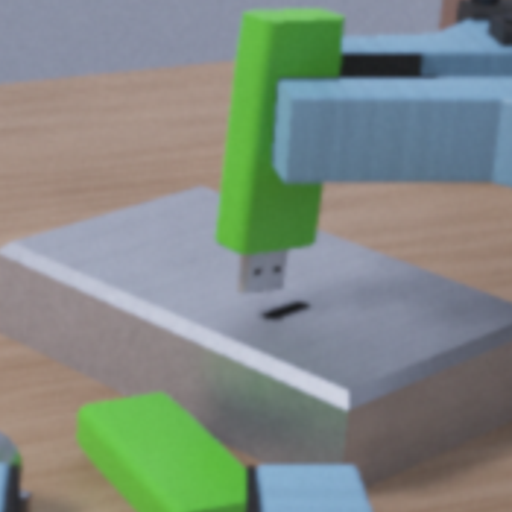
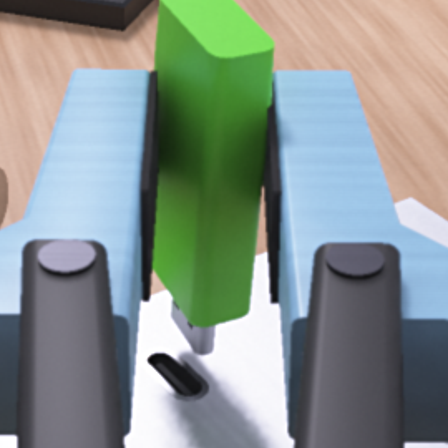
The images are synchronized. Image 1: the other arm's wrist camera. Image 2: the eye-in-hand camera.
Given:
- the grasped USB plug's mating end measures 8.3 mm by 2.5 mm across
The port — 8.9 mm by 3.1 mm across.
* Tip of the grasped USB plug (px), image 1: [259, 289]
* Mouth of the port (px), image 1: [286, 310]
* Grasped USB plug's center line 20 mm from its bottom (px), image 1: [276, 157]
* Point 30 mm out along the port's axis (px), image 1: [301, 113]
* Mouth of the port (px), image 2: [173, 373]
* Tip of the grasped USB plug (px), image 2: [191, 333]
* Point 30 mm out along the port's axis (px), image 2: [172, 137]
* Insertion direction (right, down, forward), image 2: [0.01, 0.90, 0.44]
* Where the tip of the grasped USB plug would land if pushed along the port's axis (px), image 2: [191, 352]
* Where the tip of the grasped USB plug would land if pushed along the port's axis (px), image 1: [258, 306]
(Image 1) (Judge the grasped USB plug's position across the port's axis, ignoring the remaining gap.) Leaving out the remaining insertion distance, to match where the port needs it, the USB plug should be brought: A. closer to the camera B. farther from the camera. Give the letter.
A
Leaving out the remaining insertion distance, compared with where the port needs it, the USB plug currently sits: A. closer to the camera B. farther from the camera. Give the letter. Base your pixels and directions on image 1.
B
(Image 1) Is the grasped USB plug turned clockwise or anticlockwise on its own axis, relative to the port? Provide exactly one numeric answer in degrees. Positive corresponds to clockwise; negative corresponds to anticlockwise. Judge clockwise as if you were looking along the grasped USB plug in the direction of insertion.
+9
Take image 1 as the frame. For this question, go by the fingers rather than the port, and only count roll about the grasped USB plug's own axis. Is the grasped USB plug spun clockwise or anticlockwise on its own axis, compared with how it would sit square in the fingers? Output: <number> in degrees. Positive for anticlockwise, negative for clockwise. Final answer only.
+26
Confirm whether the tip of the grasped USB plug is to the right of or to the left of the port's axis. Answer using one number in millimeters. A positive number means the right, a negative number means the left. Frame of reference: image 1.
-4
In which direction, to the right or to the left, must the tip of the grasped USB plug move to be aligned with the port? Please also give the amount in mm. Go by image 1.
4 mm right
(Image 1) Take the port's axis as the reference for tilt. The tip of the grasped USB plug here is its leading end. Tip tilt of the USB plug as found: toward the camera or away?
As found, the tip is tilted 4° toward the camera.
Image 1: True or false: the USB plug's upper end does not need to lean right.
true
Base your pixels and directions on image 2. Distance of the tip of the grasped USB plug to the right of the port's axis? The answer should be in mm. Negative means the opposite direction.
+2
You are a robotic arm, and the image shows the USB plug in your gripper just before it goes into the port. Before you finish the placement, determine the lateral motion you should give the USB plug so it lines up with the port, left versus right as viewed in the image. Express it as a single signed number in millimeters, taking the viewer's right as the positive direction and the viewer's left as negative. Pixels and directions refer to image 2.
-2 mm
